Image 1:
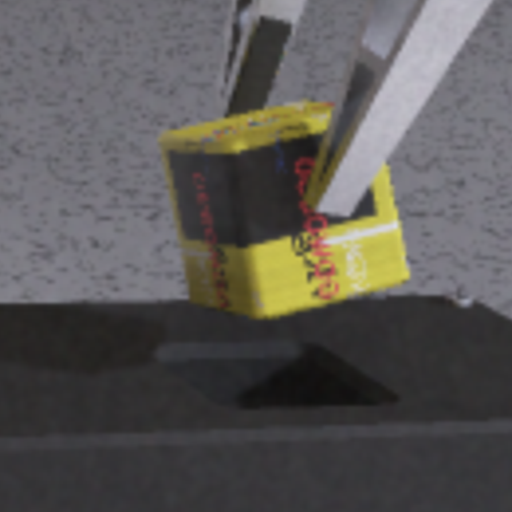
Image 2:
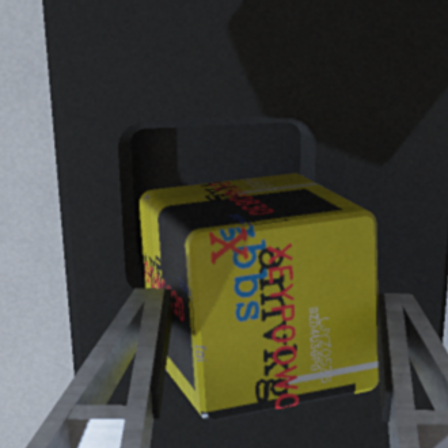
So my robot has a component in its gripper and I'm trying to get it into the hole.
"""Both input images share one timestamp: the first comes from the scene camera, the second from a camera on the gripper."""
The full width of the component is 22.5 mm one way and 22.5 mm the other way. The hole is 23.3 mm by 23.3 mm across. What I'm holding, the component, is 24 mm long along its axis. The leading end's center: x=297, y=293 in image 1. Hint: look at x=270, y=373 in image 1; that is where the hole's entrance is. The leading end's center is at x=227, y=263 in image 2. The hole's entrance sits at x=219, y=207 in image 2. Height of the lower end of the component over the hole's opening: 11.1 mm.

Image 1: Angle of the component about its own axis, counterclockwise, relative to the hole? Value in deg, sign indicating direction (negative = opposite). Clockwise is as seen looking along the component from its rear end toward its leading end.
0
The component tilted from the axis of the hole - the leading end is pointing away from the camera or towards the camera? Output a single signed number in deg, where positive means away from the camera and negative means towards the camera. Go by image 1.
-4
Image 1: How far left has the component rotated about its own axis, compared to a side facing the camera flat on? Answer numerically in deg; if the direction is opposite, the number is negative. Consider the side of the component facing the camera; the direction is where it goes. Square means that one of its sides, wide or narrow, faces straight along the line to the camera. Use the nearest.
-25
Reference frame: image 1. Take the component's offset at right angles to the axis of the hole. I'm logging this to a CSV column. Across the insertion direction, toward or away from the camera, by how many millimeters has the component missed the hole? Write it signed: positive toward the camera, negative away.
-1
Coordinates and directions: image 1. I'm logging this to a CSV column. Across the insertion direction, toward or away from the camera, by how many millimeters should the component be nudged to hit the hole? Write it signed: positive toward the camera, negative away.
1
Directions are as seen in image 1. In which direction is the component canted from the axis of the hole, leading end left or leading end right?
Right
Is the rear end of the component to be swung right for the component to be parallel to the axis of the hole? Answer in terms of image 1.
Yes
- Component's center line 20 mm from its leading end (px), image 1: x=269, y=147
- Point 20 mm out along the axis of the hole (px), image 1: x=285, y=229
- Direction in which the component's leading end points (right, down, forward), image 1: [0.20, 0.98, 0.06]
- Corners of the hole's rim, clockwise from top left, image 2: x=130, y=134, x=303, y=126, x=300, y=274, x=138, y=285
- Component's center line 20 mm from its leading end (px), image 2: x=279, y=306
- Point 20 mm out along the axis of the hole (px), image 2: x=236, y=278
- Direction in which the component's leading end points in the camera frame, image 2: [-0.40, -0.24, 0.88]
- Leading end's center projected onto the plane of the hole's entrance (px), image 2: x=219, y=225
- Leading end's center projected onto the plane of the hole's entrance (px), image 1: x=289, y=372
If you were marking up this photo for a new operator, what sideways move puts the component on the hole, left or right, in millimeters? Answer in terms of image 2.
Right, 1 mm
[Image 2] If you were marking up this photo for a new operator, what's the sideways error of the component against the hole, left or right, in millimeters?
Left, 1 mm
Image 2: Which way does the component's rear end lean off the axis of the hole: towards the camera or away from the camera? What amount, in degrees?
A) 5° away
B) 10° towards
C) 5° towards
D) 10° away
B
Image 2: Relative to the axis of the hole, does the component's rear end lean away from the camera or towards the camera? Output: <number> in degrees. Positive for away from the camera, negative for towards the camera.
-10
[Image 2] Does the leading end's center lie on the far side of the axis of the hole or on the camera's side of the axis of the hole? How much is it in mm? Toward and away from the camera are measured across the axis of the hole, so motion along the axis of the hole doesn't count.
Far side, 3 mm
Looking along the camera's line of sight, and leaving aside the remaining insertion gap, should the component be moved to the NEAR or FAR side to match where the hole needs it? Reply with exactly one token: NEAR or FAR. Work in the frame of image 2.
NEAR
